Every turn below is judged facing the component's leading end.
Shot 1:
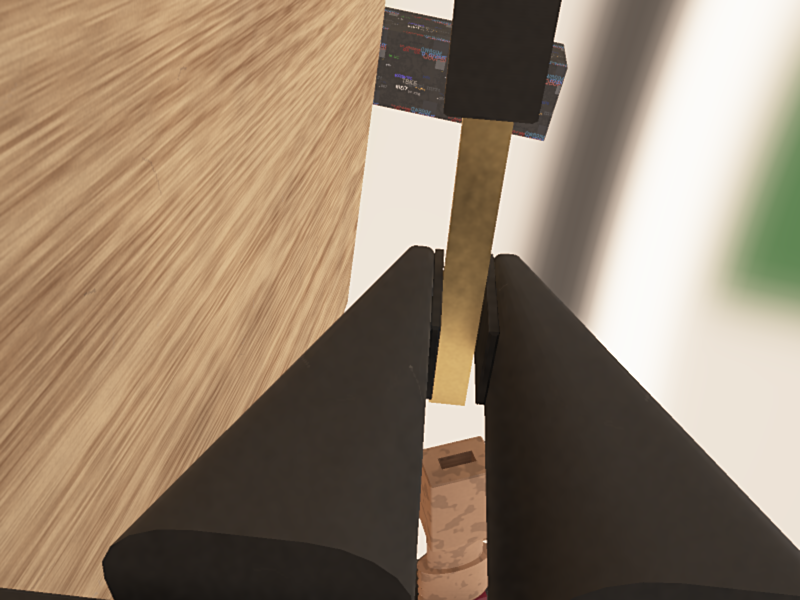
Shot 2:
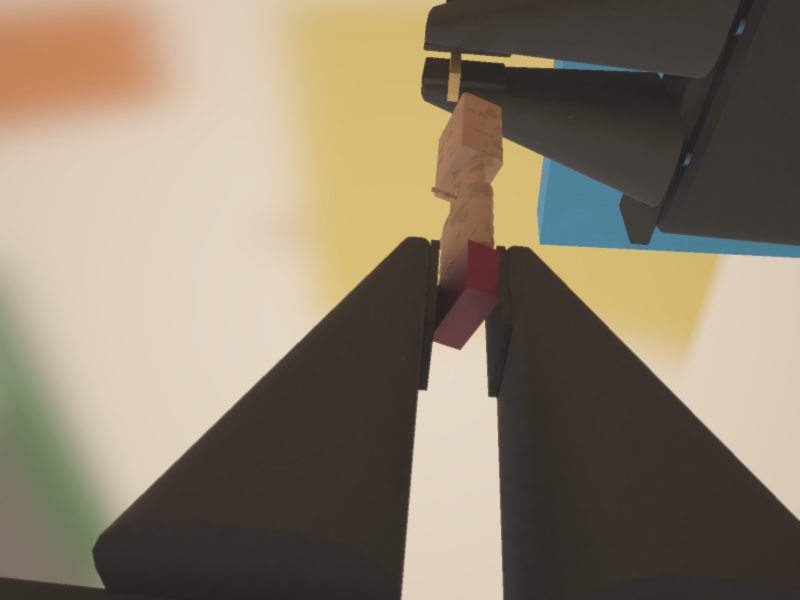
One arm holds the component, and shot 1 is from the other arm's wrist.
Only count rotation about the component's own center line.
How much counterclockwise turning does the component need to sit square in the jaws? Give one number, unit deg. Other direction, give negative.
-19

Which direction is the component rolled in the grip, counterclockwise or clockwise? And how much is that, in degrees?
Counterclockwise, 19°
